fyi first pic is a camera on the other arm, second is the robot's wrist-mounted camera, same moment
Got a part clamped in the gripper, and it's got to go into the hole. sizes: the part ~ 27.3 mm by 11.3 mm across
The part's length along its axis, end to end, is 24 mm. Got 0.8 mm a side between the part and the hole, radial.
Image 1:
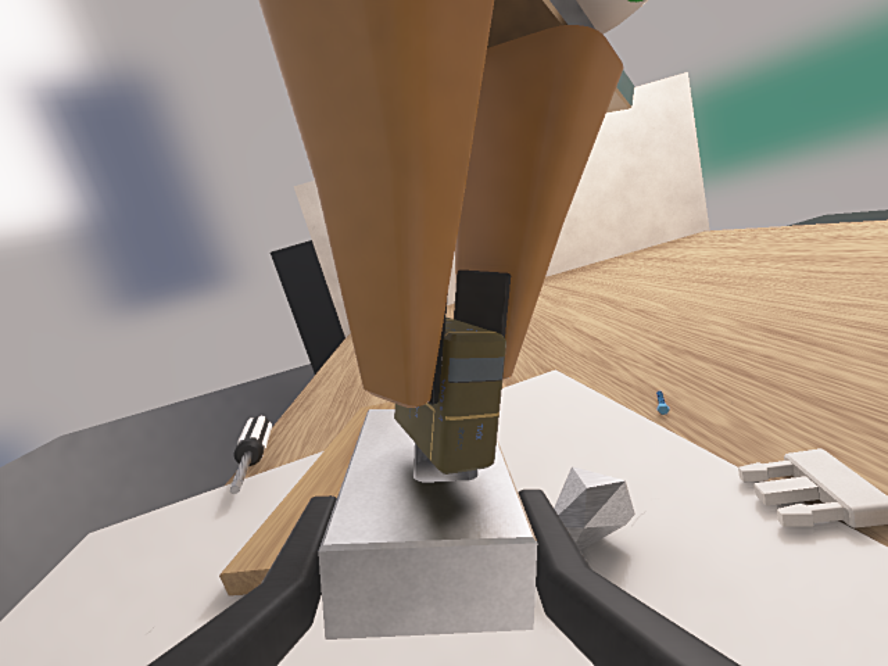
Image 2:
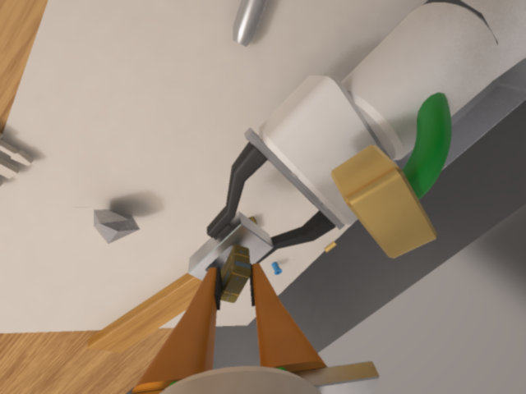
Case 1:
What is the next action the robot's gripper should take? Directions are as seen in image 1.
Swing the part's back end 5° left and 3° closer to the camera, pivoting on its leading end. Roll it 22° clockwise, as seen from its back end. Move the part 1 mm right and 9 mm farther from the camera. Then push it straight in.
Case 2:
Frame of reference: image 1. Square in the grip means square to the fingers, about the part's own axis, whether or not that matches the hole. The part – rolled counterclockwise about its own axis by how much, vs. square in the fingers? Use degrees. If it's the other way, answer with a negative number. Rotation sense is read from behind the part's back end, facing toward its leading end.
-27
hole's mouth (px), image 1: (443, 446)
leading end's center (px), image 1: (438, 442)
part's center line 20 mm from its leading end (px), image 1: (446, 345)
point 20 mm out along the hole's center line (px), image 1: (442, 360)
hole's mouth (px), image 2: (224, 261)
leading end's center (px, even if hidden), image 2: (234, 260)
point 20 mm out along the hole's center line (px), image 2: (225, 283)
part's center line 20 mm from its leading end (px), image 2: (234, 282)
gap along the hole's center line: 5 mm
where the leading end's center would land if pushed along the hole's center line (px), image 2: (234, 254)
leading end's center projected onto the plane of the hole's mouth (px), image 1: (438, 466)
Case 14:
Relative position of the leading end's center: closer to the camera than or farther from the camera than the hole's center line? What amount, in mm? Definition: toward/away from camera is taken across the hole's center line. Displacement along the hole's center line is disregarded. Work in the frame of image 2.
closer, 5 mm
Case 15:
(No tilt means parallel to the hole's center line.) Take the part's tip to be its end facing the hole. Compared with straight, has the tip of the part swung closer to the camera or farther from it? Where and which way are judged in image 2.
farther
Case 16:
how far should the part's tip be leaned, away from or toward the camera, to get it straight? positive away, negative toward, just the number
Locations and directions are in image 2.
-2°
